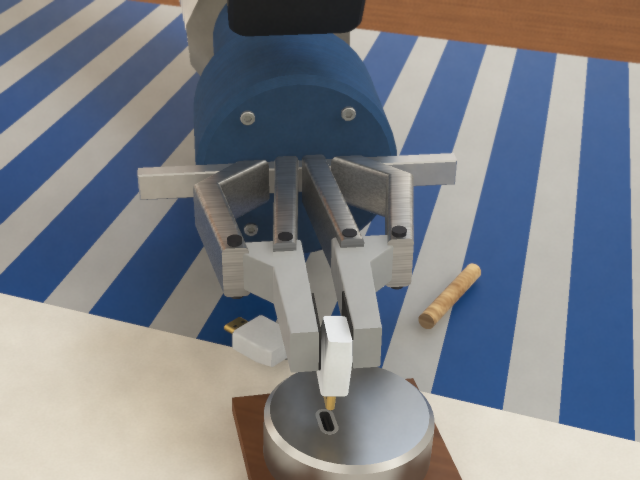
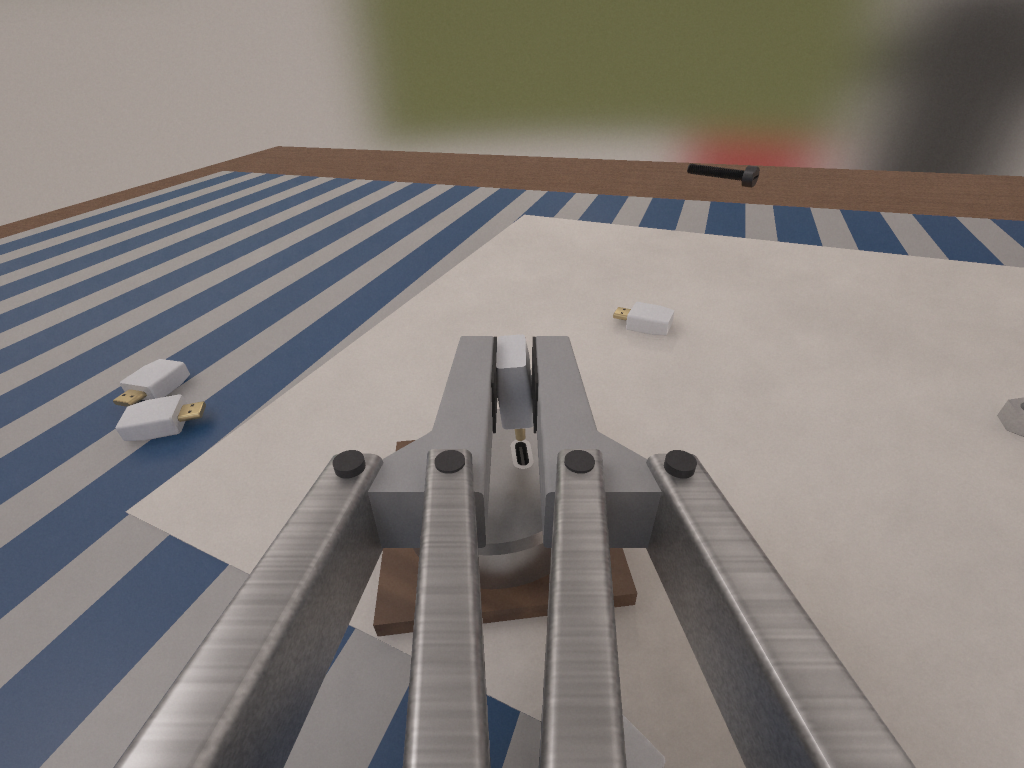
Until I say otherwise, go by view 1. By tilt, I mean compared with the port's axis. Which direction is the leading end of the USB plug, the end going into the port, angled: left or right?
left
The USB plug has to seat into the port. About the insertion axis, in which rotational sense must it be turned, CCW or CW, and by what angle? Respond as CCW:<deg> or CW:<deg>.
CCW:6.0
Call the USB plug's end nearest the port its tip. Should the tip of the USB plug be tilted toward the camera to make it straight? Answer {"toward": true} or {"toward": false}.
{"toward": false}
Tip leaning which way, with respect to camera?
Toward the camera.
